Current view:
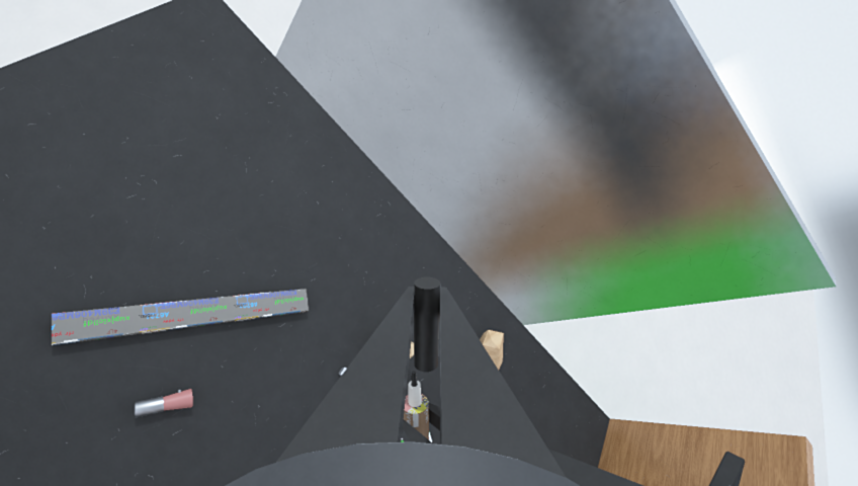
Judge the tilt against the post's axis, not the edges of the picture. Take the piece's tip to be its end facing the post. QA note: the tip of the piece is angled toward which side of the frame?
Left
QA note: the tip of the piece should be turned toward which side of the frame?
Right
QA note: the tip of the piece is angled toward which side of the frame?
Left
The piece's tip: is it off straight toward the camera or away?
Toward, by 2°.
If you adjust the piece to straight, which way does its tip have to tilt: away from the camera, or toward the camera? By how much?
Away from the camera, 2 degrees
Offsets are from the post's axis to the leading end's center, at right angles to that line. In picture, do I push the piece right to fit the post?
No
